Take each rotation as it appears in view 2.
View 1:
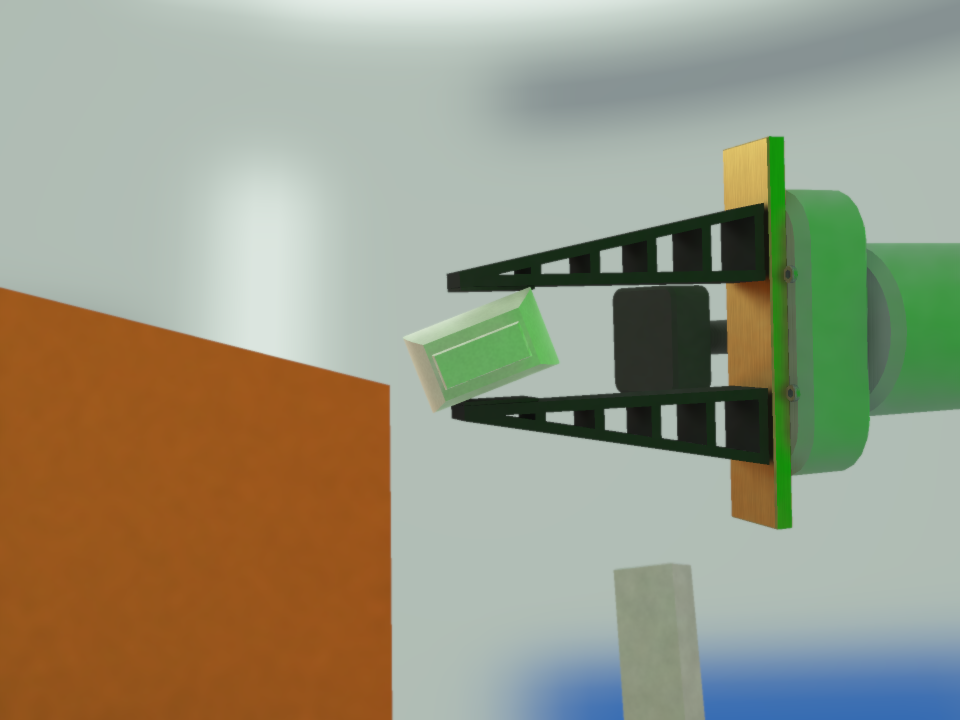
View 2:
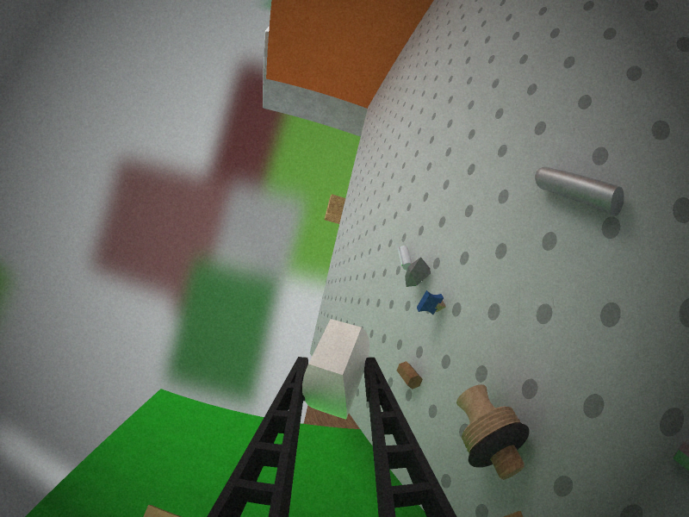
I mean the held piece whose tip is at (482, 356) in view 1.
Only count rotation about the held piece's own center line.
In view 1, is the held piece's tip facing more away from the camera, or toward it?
toward
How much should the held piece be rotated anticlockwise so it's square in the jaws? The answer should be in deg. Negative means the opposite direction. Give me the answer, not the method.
20
